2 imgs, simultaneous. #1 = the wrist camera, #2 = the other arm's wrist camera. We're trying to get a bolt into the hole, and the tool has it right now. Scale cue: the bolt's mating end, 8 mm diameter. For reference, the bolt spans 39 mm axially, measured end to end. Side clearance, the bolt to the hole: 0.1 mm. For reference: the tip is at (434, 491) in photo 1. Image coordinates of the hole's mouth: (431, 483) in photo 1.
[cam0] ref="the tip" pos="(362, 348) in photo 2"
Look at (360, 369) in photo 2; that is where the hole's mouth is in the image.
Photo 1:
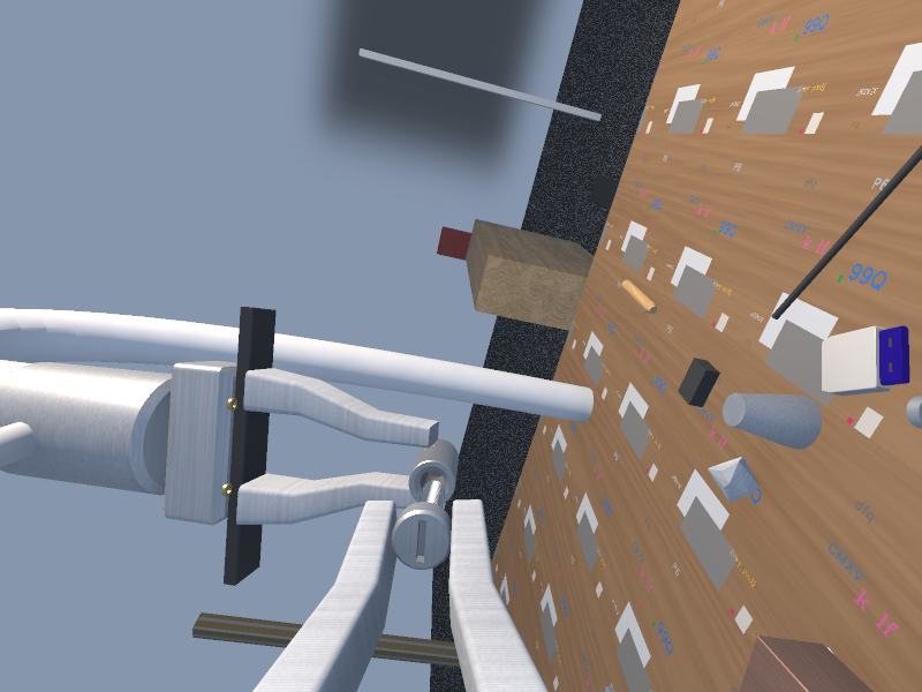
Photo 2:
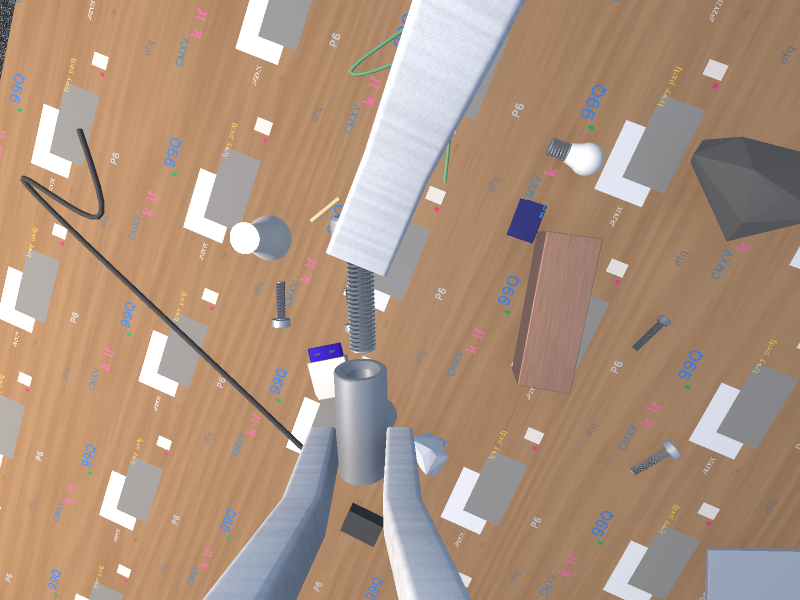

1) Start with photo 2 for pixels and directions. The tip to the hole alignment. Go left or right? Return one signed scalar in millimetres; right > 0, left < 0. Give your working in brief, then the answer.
Tip at (362, 348), hole at (360, 369)
Gap along the axis ≈ 6.0 mm
Pushed straight in, it lands at (363, 367)
Its miss has a component of 2.8 px right
Scale that way ≈ 3.36 px/mm
Offset = 2.8 / 3.36 = 0.8 mm
So: -0.8

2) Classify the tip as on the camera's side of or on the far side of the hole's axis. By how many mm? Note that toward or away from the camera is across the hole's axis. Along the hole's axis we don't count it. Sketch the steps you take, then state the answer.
Photo 2: tip at (362, 348), hole at (360, 369)
Photo 1: tip at (434, 491), hole at (431, 483)
Let g be the gap along the axis, d the offset away from photo 2's camera, and s the offset to the right in photo 2
s ≈ 0.8 mm
In photo 2 it looks 6.0 mm out along the axis: 0.9 g + 0.43 d = 6.0
In photo 1 it looks 1.4 mm across the axis (right is positive): 0.95 d + 0.31 s = 1.4
Solving: g = 6.1 mm, d = 1.2 mm
So: 1.2 mm to the far side
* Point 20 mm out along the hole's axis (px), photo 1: (426, 503)
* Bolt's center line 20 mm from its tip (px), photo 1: (428, 513)
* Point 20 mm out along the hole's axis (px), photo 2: (358, 305)
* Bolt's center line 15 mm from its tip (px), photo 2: (361, 300)
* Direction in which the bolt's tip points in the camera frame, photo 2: [0.00, 0.96, 0.29]
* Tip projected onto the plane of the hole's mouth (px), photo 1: (435, 486)
